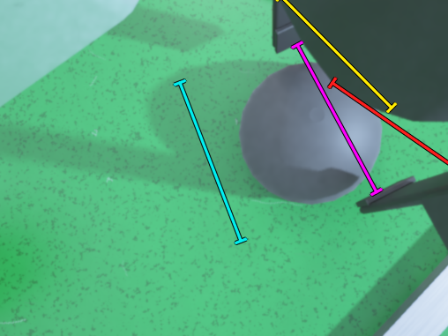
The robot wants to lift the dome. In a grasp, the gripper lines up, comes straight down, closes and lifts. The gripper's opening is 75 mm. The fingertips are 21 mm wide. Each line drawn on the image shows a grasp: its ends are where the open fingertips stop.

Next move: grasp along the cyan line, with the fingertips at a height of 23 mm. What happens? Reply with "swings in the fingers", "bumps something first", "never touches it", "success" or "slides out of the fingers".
never touches it
